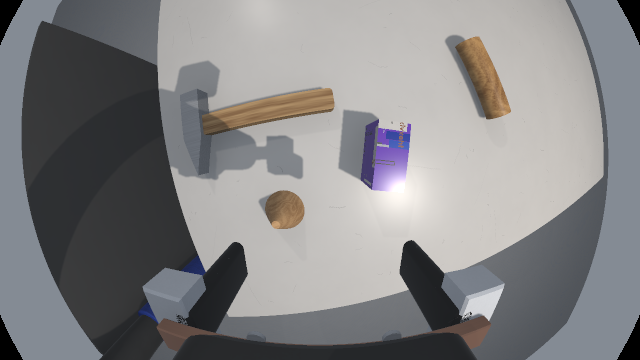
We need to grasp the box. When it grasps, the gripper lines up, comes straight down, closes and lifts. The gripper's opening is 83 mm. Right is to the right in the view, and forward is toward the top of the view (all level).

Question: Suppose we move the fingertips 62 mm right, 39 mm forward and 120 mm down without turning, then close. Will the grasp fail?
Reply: No

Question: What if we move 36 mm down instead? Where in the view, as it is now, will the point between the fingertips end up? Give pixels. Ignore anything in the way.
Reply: (323, 236)

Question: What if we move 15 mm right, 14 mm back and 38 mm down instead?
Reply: (343, 252)

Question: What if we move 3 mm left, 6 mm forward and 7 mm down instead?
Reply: (317, 245)

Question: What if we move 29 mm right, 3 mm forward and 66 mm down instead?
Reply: (358, 217)

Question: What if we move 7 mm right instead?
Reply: (337, 262)

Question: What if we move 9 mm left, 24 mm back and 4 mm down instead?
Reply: (307, 293)

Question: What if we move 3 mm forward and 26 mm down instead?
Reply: (323, 237)

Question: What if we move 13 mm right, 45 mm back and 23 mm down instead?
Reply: (341, 298)
